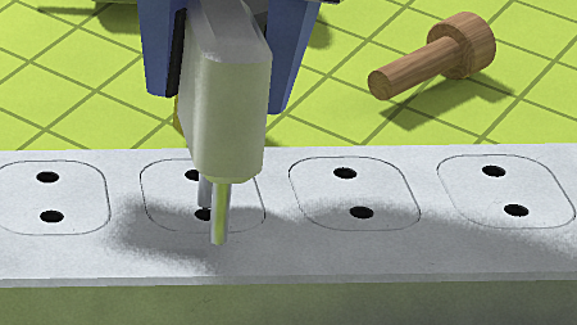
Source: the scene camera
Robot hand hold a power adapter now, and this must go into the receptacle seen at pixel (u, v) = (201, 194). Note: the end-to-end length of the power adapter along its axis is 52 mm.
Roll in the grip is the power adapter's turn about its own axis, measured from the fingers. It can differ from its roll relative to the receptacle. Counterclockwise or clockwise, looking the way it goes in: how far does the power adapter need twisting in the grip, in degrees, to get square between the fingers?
clockwise, 24 degrees
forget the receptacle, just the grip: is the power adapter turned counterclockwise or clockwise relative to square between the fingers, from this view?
counterclockwise
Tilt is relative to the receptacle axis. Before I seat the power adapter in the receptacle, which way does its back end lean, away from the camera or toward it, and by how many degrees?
Away from the camera, by 5 degrees.
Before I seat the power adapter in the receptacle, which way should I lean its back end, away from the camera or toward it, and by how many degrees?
Toward the camera, by 5 degrees.
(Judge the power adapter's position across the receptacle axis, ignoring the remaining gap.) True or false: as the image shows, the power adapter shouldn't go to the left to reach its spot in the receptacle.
False
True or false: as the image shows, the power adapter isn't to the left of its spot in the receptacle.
True
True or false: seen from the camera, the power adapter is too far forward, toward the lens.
True
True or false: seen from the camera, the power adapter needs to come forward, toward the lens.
False
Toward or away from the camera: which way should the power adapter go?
Away from the camera
